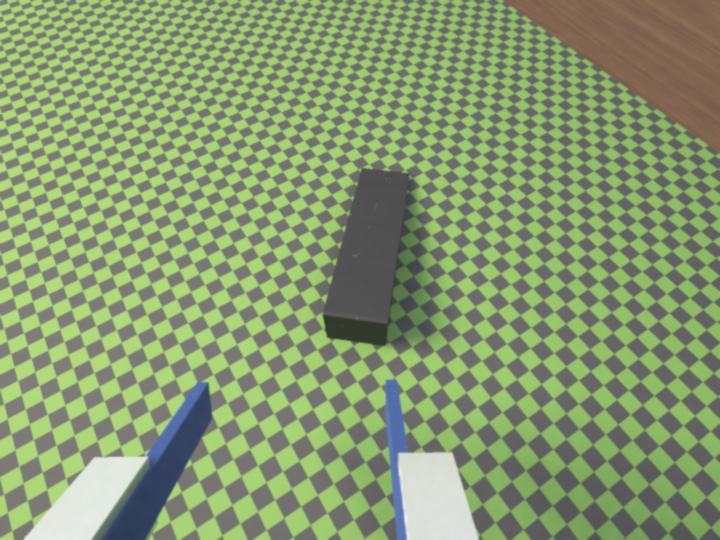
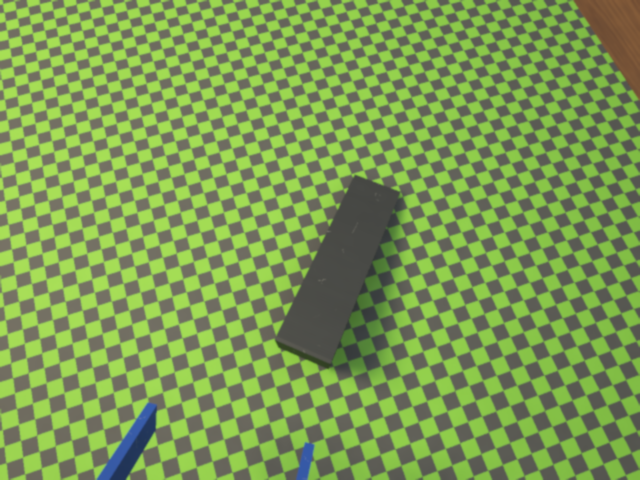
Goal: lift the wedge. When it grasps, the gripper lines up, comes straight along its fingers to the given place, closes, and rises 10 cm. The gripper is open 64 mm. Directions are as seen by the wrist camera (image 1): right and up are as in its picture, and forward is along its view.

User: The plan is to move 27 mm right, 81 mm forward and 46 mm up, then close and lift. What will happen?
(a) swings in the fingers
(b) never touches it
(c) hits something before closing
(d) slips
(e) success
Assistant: e
